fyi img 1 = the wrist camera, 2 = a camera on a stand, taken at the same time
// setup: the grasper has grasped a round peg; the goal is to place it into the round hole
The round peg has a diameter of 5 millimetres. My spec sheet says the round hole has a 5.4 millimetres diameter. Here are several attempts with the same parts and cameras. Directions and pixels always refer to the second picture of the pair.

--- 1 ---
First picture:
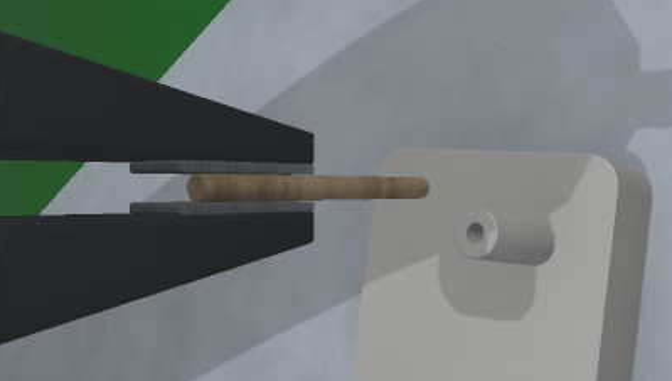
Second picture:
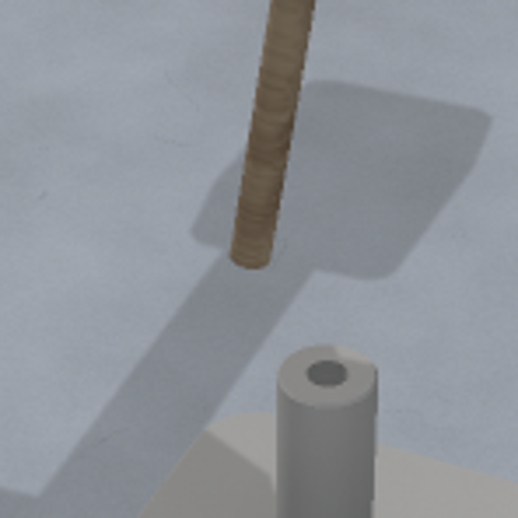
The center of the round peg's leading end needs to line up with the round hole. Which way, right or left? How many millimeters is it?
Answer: 10 mm right
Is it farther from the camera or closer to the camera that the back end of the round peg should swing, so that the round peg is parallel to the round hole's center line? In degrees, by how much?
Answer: 0 degrees

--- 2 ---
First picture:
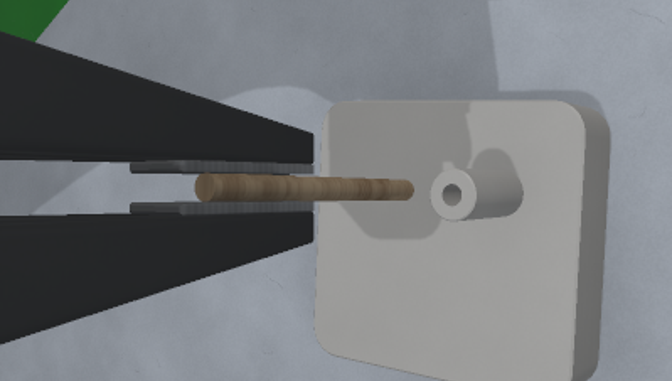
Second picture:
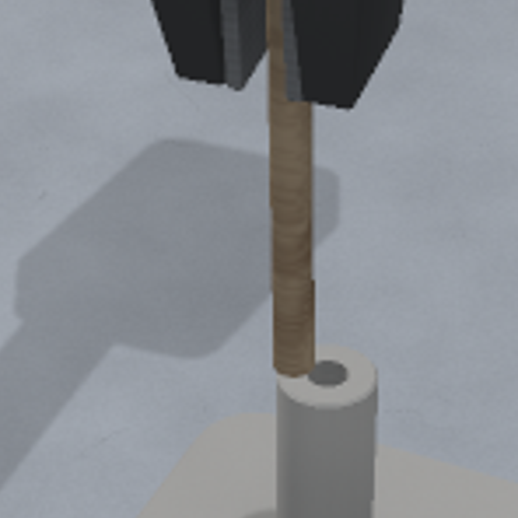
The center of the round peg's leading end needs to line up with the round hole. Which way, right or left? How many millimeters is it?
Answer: 4 mm right
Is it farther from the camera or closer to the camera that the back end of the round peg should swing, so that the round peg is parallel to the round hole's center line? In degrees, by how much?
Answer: 0 degrees
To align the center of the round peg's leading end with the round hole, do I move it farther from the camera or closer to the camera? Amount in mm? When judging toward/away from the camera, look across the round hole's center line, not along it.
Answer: 8 mm farther

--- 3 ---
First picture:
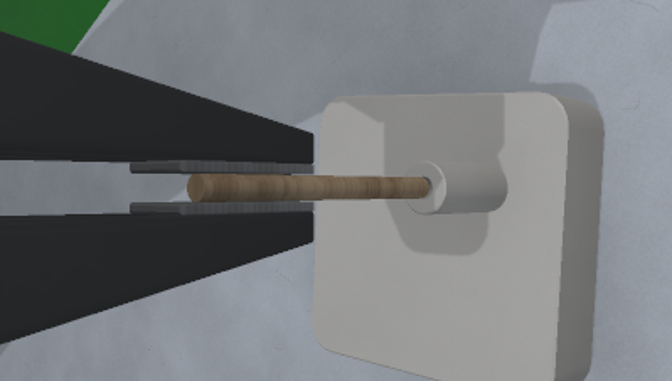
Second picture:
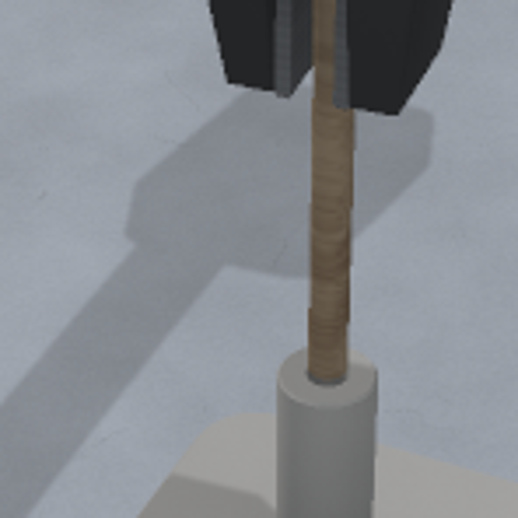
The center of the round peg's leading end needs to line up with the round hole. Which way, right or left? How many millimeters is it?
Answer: 0 mm
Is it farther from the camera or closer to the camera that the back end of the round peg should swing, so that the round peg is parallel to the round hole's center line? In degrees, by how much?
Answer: 0 degrees
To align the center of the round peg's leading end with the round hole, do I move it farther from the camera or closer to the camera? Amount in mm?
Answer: 0 mm
